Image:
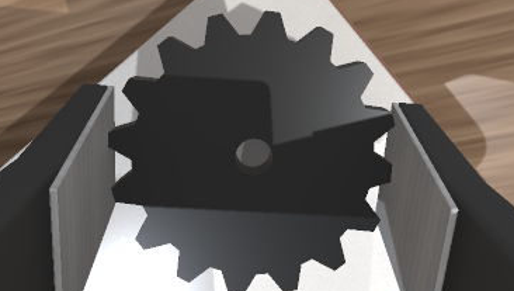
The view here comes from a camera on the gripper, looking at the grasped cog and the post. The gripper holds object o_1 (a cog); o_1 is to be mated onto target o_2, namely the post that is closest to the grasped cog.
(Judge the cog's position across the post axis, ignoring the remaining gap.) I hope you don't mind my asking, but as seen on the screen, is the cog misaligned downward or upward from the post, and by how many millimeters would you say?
Upward, 3 mm

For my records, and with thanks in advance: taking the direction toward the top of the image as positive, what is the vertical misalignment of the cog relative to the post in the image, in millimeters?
+3 mm
